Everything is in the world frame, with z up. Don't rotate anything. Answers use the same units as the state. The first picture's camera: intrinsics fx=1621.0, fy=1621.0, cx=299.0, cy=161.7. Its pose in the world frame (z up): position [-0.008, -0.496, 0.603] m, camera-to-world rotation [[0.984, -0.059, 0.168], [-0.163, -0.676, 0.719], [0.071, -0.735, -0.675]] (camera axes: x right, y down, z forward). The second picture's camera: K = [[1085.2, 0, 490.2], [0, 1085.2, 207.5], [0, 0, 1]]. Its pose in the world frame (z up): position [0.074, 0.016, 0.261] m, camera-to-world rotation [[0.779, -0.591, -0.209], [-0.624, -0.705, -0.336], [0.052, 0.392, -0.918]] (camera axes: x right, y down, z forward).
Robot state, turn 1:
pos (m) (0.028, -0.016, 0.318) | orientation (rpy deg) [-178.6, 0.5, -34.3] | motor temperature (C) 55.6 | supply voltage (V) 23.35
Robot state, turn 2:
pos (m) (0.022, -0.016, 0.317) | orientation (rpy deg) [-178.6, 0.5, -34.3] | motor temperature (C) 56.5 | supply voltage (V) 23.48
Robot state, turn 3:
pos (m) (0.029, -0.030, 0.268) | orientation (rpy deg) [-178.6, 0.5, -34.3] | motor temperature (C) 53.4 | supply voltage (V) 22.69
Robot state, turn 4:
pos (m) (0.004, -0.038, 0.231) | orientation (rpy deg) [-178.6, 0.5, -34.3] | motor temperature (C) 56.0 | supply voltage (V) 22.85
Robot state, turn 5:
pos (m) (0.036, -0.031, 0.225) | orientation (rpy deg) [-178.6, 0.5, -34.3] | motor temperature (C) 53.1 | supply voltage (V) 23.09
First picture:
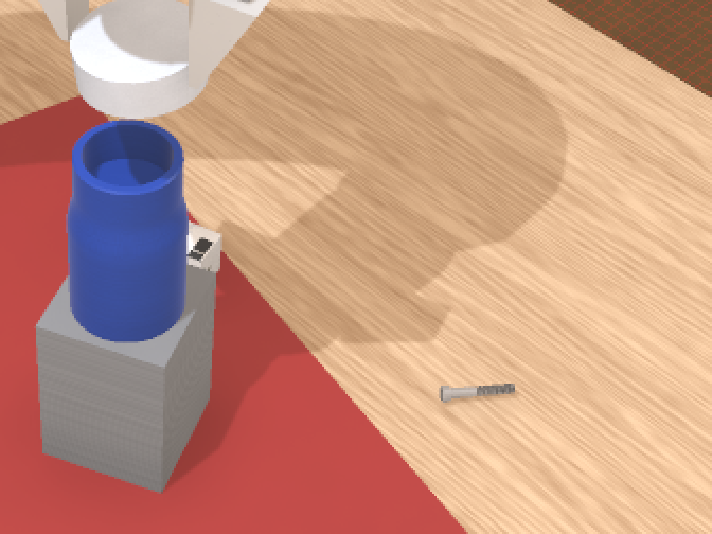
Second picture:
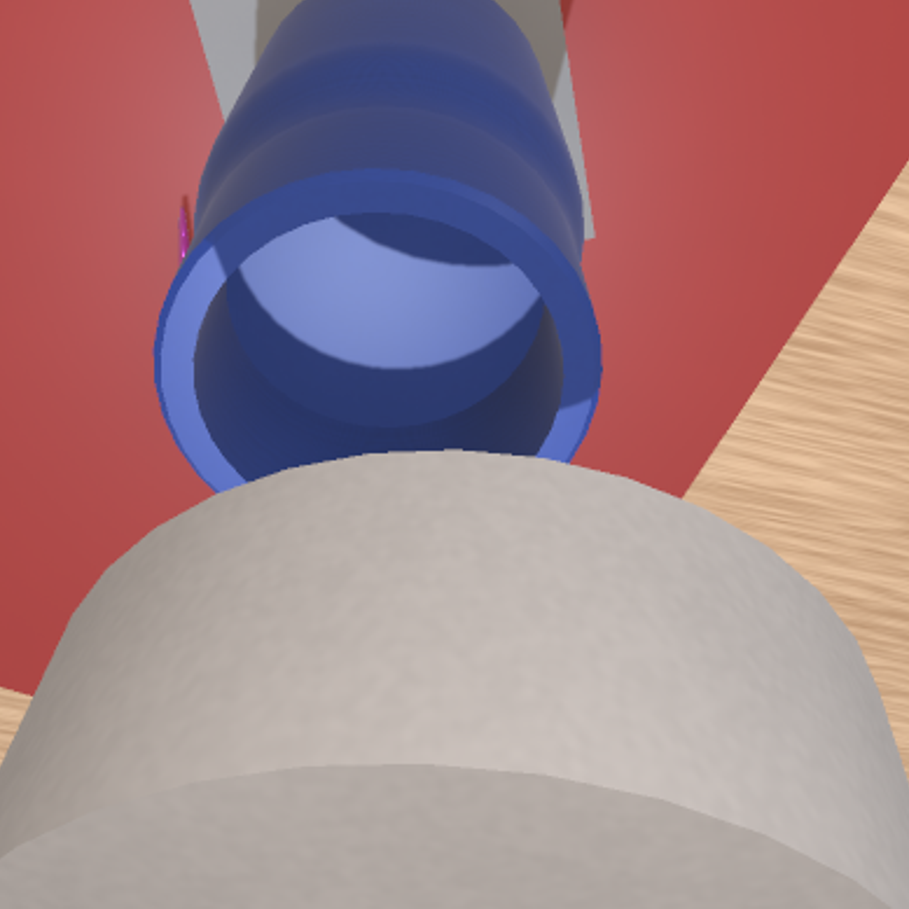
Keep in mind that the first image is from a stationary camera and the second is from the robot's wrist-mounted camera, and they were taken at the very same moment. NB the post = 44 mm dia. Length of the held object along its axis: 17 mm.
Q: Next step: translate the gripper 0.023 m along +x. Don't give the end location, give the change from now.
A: (0.023, 0.000, 0.000)
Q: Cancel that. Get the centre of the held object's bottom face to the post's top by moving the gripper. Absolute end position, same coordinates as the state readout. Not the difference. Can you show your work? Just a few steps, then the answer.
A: Now at (0.036, -0.031, 0.225)
Move by (-0.005, 0.004, -0.044)
x: 0.036 - 0.005 = 0.031
y: -0.031 + 0.004 = -0.027
z: 0.225 - 0.044 = 0.181
=> (0.031, -0.027, 0.181)
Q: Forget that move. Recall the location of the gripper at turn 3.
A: (0.029, -0.030, 0.268)
